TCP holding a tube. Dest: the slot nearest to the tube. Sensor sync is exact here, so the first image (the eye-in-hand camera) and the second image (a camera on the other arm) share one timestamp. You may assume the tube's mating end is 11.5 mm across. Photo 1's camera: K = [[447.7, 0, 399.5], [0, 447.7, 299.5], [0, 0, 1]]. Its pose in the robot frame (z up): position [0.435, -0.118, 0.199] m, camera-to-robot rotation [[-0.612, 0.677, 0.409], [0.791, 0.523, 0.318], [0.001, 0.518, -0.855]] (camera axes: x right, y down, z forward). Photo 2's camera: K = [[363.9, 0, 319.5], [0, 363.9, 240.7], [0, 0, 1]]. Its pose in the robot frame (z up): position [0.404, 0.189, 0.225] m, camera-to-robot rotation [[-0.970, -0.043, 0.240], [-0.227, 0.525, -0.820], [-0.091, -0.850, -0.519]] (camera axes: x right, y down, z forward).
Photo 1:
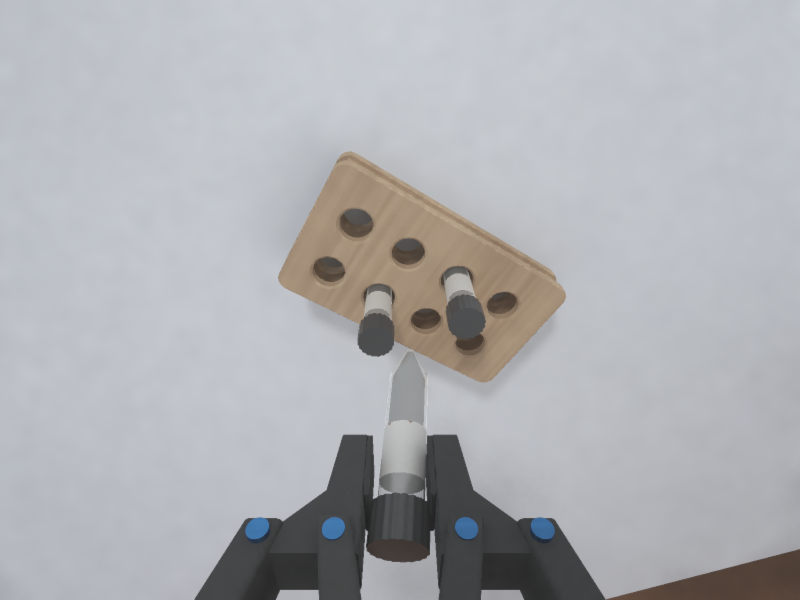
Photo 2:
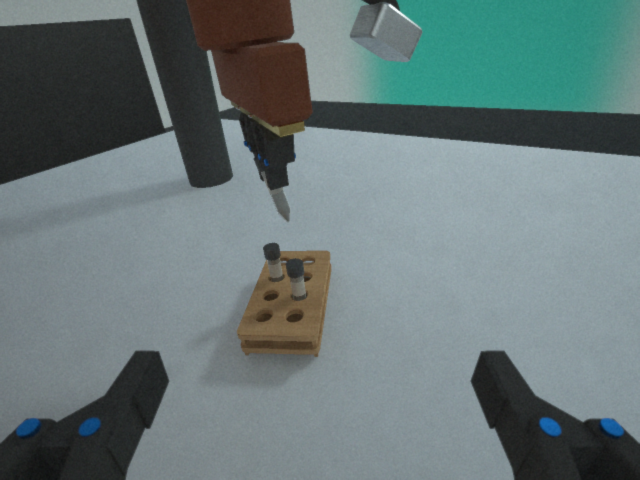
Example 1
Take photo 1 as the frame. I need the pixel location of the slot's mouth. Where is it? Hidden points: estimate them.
(408, 255)

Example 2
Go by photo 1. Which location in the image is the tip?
(410, 351)

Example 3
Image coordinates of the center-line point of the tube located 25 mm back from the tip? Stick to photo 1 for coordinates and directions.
(406, 419)

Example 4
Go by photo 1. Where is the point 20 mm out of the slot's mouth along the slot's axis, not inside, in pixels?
(409, 277)

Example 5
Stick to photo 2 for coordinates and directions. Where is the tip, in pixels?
(288, 221)

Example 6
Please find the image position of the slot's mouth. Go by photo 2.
(303, 276)

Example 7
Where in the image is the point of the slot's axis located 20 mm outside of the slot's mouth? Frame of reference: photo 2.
(301, 258)

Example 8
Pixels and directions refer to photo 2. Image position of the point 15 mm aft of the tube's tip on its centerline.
(282, 206)

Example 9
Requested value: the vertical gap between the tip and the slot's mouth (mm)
59

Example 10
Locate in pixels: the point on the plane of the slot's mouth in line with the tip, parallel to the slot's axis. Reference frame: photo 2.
(297, 278)

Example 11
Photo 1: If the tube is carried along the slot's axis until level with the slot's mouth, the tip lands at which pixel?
(407, 267)

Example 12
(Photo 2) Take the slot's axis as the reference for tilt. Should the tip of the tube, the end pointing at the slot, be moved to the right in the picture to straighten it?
No

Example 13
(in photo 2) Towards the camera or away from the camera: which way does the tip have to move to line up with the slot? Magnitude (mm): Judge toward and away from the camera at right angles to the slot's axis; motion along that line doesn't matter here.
1 mm away

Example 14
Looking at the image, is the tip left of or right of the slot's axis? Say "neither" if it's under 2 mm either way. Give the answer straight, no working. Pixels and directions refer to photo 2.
left

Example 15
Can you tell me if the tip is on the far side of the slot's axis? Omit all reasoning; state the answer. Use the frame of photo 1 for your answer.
yes

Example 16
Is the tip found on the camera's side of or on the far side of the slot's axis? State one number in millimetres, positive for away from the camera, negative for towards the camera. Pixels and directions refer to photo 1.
+6
